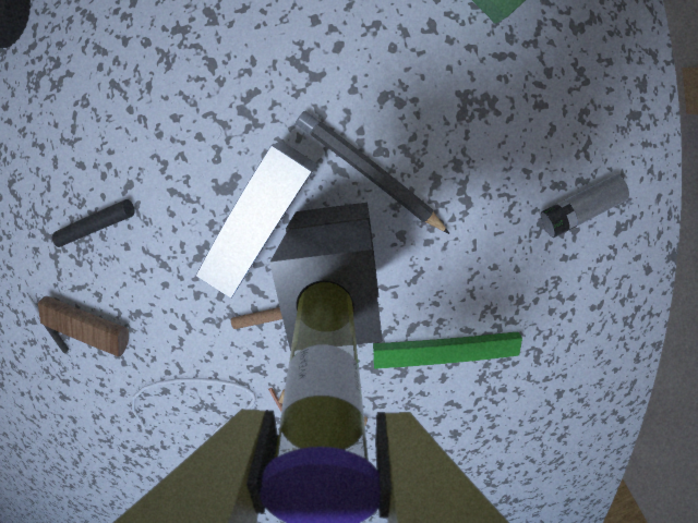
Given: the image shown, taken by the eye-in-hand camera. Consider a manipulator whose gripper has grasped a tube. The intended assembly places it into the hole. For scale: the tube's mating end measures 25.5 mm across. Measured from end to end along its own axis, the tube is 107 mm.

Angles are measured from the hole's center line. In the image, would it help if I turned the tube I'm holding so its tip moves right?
Yes
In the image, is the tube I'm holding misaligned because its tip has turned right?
No
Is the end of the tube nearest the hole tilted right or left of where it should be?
left
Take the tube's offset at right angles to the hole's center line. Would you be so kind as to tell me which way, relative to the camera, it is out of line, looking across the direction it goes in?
Toward the camera
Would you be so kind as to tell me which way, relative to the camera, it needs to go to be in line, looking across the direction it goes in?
Away from the camera
